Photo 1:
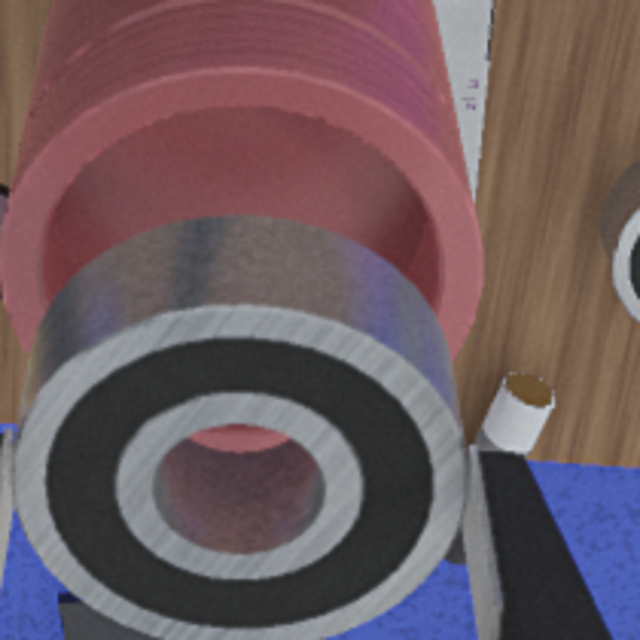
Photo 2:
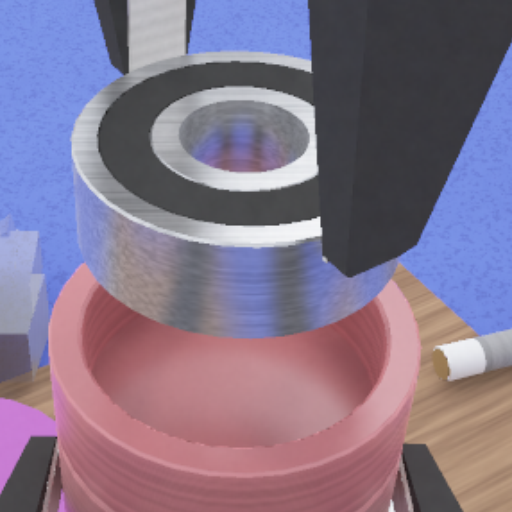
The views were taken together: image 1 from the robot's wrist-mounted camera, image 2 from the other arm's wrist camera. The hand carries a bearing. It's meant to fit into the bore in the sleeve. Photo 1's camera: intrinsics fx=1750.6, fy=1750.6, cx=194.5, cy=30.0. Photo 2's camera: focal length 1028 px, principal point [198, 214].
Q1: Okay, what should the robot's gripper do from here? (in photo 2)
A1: It's lined up and straight, so push it straight in.
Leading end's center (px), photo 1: [239, 390]
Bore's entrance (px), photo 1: [240, 278]
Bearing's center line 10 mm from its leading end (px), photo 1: [239, 468]
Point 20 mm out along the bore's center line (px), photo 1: [239, 415]
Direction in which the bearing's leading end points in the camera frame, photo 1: [0.03, -0.48, 0.88]
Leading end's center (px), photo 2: [239, 223]
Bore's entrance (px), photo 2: [234, 324]
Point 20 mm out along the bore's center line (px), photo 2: [240, 201]
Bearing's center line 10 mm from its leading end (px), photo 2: [243, 154]
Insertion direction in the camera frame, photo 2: [-0.02, 0.79, 0.62]
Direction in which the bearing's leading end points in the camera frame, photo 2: [-0.02, 0.79, 0.62]
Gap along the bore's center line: 16.7 mm
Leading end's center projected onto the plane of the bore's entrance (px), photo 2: [234, 324]
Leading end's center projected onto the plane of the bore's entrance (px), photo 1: [240, 278]
